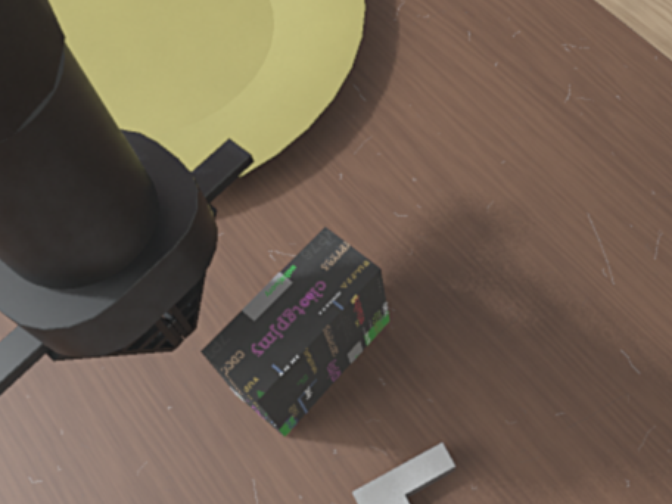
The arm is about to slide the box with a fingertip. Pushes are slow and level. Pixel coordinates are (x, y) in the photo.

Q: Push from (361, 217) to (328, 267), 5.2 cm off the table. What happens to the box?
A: It slides along with almost no turn.
